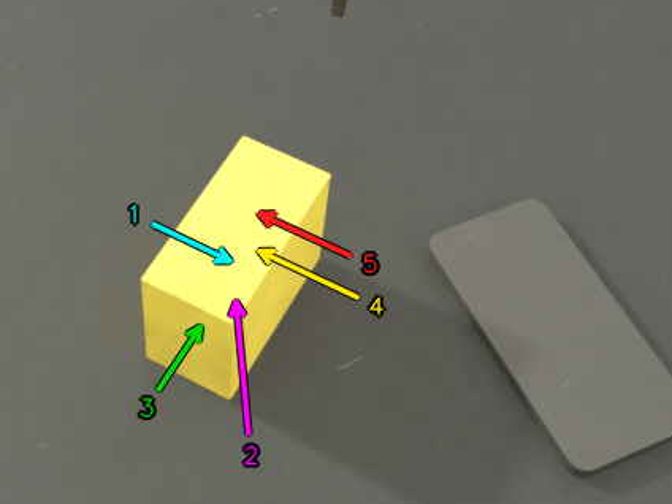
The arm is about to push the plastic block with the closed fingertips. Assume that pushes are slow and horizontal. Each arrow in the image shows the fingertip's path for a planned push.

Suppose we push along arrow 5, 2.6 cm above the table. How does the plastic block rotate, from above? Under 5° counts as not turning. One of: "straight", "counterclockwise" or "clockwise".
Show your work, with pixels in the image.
The push goes from (349, 255) to (260, 214).
In the image, it goes mostly left.
The center of mass is at (236, 267). Projected to the push's height, it's at (236, 277).
The push's line passes above the center of mass.
Pushing left, above the center of mass, turns it counterclockwise.
Answer: counterclockwise
